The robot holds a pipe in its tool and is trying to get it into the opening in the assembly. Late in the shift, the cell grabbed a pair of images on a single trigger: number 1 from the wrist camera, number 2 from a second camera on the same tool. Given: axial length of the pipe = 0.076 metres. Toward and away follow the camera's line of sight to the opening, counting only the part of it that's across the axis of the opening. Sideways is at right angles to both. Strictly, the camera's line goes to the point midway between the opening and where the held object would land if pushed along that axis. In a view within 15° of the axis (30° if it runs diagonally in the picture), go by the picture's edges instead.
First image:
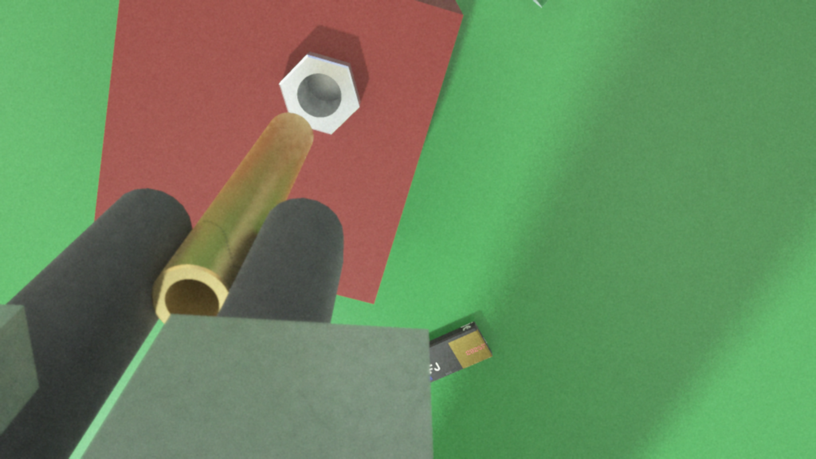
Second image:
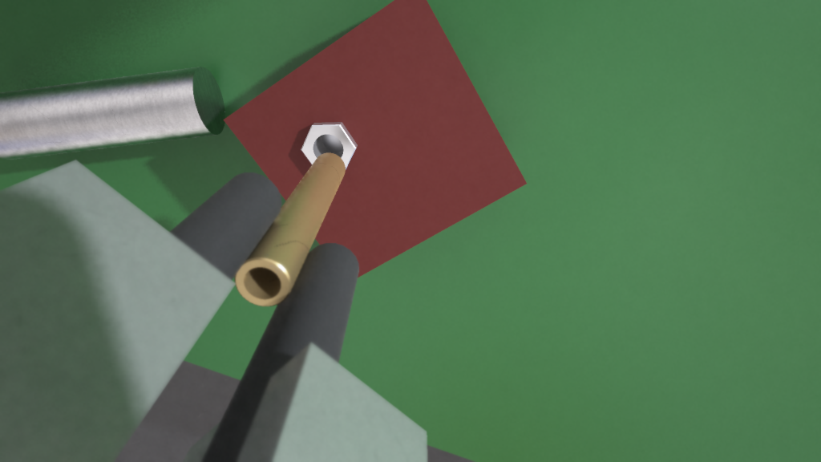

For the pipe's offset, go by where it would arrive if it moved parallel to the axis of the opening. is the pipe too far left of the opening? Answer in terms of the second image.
no
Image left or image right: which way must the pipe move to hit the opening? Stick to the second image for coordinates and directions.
Image left
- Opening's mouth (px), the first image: [319, 95]
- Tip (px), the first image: [290, 135]
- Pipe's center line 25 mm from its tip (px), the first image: [269, 171]
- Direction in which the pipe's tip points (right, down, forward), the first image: [0.01, -0.40, 0.91]
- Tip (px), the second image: [329, 168]
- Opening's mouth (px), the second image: [328, 149]
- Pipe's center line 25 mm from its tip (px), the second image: [315, 193]
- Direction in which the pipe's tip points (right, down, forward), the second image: [0.01, -0.40, 0.91]
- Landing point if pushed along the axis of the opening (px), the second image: [340, 149]
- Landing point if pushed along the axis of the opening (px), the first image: [306, 107]
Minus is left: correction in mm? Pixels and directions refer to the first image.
1 mm
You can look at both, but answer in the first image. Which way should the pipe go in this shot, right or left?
It should go right.
